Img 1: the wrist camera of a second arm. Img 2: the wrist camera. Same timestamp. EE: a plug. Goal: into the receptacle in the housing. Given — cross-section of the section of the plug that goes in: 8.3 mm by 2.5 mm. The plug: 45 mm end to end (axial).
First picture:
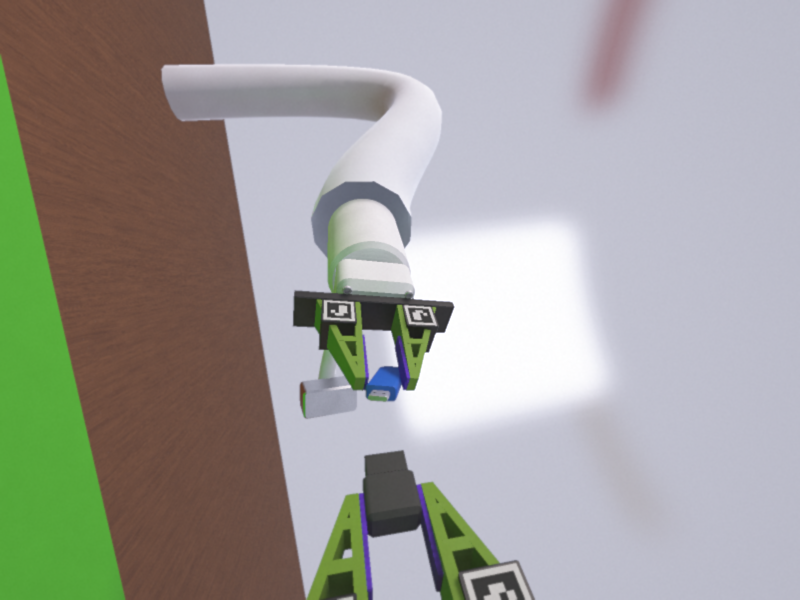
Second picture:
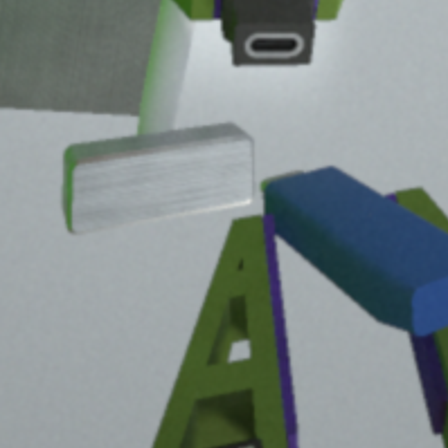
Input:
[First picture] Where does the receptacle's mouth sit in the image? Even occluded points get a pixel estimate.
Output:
(384, 460)

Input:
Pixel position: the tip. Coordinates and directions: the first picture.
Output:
(377, 398)

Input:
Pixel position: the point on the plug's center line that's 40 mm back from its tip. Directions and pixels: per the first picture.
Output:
(391, 373)

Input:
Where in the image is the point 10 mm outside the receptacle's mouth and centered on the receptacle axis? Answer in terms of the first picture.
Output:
(380, 439)

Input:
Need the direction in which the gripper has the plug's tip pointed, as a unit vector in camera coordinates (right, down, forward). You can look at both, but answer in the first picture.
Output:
[-0.12, 0.05, -0.99]

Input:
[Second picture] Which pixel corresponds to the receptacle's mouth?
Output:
(274, 45)

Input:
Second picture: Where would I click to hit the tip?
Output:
(281, 181)

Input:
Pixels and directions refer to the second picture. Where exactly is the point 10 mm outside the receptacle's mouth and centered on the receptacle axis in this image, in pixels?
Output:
(280, 79)

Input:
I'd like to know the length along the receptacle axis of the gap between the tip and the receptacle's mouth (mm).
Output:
20 mm

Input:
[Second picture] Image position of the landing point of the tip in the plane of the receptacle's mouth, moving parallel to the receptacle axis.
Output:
(268, 100)

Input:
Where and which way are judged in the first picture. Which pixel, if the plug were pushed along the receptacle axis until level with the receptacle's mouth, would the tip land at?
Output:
(384, 438)

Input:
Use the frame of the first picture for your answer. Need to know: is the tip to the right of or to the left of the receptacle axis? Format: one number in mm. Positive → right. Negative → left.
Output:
2

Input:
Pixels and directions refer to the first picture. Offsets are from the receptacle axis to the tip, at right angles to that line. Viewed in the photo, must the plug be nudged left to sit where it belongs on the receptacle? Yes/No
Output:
Yes

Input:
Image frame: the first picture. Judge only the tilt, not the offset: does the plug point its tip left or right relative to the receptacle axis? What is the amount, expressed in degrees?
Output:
Left, 14 degrees

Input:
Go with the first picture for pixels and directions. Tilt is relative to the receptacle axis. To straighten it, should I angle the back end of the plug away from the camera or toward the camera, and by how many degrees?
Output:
Toward the camera, 27 degrees

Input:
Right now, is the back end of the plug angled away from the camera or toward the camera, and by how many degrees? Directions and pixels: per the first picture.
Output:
Away from the camera, 27 degrees

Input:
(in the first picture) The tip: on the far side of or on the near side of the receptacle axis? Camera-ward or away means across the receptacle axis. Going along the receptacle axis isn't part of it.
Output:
Near side

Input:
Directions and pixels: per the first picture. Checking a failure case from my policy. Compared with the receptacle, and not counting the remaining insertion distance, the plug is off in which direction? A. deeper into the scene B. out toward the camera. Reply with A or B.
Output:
B

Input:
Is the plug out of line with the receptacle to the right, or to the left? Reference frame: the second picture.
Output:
left

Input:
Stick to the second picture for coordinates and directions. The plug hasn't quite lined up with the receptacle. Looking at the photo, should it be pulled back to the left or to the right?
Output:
It should be pulled back to the right.

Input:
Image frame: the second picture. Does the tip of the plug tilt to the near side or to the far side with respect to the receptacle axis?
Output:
Far side

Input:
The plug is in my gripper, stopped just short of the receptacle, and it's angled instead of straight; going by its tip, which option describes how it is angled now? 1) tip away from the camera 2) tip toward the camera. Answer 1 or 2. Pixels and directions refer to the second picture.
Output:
1
